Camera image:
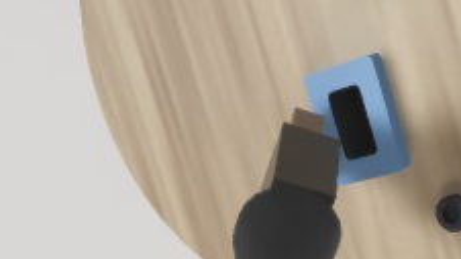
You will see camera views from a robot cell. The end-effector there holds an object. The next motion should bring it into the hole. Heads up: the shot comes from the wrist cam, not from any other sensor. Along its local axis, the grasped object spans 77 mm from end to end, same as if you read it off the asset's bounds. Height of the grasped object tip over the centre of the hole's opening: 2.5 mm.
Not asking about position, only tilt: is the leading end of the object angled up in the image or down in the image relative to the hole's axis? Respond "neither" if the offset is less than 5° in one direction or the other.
Up
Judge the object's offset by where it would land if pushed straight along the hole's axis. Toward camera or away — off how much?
8 mm away from the camera.
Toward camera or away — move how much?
8 mm toward the camera.
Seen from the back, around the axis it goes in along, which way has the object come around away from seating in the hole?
Clockwise
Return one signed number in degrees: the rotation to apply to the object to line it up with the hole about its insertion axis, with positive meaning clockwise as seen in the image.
-43
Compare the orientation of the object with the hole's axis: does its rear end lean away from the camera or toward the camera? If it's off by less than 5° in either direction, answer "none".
Toward
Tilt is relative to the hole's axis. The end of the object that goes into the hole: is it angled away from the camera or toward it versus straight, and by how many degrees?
Away from the camera, 24°
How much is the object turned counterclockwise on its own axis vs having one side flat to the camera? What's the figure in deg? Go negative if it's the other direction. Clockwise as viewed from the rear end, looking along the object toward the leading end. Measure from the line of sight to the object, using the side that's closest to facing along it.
-10
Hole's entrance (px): (352, 123)
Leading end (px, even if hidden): (300, 136)
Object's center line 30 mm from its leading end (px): (285, 246)
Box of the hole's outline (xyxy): [326, 83, 378, 161]
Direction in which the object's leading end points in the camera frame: [0.03, -0.57, 0.82]
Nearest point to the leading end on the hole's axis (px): (342, 126)
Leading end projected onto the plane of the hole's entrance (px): (310, 133)
